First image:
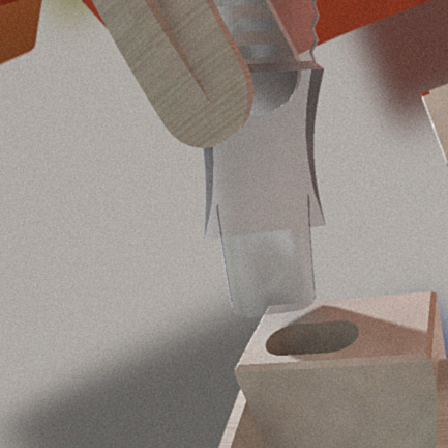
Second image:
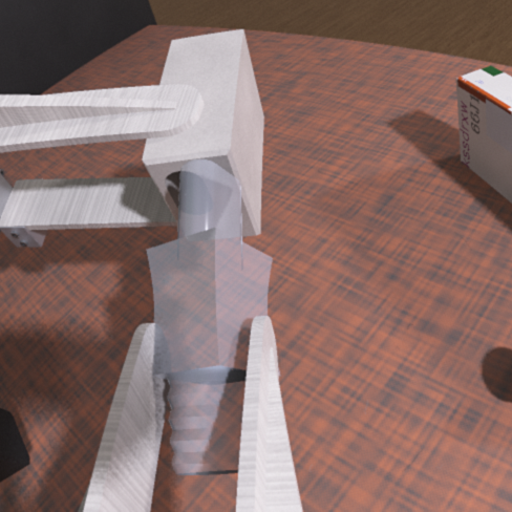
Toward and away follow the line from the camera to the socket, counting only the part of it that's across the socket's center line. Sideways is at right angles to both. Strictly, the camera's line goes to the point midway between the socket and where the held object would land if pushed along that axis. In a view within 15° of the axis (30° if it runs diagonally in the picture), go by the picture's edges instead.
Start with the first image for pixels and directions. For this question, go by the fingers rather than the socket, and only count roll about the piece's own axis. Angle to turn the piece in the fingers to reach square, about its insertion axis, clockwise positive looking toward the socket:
+22°
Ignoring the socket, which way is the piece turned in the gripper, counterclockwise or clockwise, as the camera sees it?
It's turned counterclockwise in the gripper.
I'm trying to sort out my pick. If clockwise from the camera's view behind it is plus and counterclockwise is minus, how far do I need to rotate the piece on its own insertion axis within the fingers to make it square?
22°
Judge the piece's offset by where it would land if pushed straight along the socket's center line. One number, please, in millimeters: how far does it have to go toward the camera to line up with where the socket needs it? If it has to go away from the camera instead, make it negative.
+15.6 mm
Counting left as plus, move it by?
-6.4 mm
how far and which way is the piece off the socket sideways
6.4 mm left
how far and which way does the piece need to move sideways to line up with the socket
6.4 mm right
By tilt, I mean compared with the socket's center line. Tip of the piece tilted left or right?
Left
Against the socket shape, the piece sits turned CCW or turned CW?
CCW
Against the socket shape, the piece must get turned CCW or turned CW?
CW
